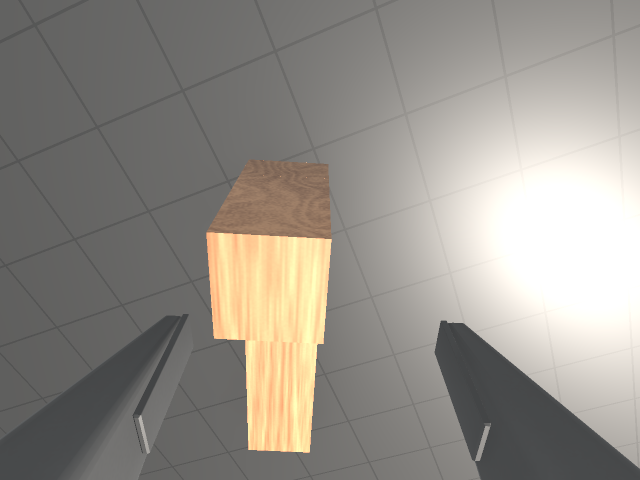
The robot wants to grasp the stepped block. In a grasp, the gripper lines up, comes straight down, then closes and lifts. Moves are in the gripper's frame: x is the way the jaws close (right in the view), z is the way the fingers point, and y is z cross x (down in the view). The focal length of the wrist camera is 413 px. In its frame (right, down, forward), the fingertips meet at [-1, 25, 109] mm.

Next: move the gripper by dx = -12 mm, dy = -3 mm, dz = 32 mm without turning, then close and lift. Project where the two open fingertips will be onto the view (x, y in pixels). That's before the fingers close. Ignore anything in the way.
[180, 258] and [377, 263]

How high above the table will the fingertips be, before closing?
29 mm

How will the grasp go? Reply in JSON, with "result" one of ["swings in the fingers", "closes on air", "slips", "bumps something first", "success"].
{"result": "success"}
